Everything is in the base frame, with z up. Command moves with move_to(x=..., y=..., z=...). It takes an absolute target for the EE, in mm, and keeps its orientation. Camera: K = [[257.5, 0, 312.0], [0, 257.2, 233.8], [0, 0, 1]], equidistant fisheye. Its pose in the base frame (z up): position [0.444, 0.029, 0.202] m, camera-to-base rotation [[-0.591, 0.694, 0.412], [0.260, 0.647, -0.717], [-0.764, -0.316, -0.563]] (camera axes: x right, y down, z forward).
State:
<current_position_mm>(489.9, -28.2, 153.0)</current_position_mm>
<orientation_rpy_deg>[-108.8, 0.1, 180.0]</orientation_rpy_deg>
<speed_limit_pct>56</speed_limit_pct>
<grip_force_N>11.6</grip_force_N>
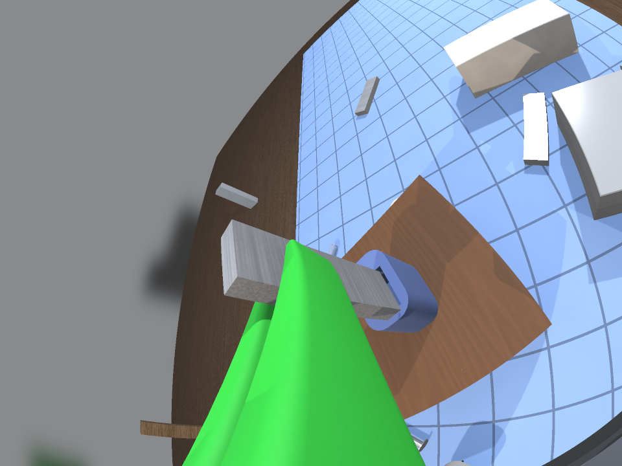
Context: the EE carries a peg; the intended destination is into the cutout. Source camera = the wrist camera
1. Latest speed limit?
56%
